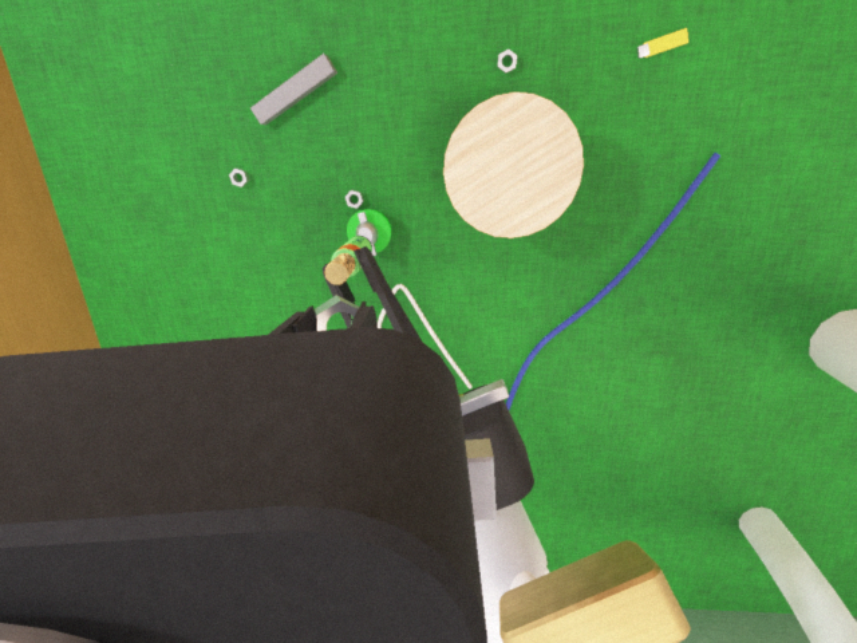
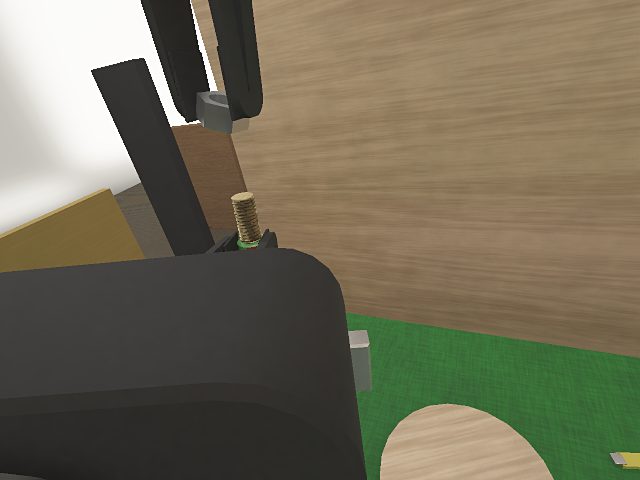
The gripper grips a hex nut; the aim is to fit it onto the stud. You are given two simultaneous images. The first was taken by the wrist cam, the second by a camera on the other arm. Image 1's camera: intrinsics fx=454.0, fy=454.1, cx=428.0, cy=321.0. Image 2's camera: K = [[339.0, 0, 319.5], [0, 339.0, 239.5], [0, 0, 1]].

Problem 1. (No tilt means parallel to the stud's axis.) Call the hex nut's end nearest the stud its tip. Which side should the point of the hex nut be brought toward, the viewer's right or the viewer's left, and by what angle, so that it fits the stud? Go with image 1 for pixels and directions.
The viewer's right, 21°
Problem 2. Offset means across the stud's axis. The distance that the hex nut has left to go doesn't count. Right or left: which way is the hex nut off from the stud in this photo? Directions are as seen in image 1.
It's off to the right.
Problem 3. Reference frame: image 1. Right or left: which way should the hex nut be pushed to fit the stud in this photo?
It should be pushed to the left.
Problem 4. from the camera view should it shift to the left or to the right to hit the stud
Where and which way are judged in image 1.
to the left
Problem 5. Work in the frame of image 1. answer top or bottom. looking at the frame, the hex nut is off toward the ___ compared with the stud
bottom
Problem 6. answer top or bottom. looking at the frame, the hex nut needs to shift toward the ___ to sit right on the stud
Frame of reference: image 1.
top
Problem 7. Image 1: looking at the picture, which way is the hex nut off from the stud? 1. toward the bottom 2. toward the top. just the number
1
